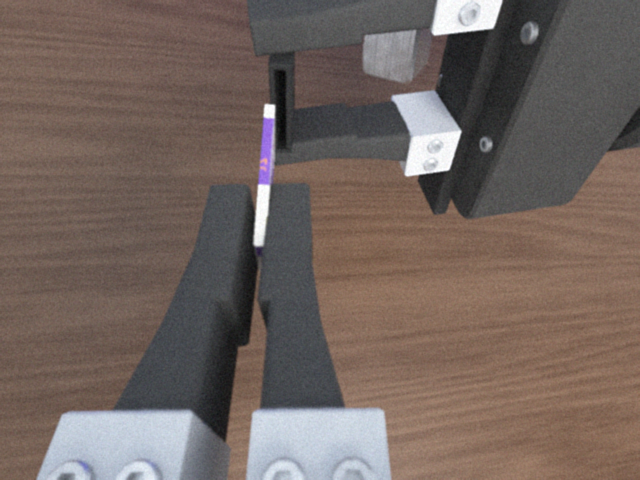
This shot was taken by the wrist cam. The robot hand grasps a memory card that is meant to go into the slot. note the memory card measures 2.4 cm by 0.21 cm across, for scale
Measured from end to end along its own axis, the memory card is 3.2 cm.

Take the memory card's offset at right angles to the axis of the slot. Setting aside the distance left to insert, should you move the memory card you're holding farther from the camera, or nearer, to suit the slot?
Farther
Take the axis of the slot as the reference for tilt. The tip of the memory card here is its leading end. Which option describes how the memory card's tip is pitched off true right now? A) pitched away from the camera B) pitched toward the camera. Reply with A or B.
B
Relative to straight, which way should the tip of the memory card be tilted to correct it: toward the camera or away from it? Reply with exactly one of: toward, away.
away
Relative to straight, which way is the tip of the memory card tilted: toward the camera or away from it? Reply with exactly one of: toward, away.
toward
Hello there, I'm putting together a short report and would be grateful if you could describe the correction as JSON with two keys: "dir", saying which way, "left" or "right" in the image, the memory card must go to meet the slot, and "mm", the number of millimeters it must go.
{"dir": "right", "mm": 2.2}
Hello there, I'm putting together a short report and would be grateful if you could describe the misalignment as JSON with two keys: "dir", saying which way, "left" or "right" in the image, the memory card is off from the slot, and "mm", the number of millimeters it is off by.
{"dir": "left", "mm": 2.2}
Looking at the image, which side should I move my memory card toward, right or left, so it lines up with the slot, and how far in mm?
Right, 2.2 mm
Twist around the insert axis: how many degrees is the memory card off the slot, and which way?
4°, clockwise
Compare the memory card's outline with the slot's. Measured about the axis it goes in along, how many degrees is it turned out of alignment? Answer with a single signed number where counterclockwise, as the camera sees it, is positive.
-4 degrees
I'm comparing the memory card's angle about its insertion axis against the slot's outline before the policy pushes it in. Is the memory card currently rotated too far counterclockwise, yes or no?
No.
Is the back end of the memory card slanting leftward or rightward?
It slants rightward.
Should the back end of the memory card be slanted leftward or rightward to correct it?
It should be slanted leftward.
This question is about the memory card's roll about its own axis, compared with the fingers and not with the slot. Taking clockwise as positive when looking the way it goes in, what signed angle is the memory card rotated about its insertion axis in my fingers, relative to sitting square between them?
8°
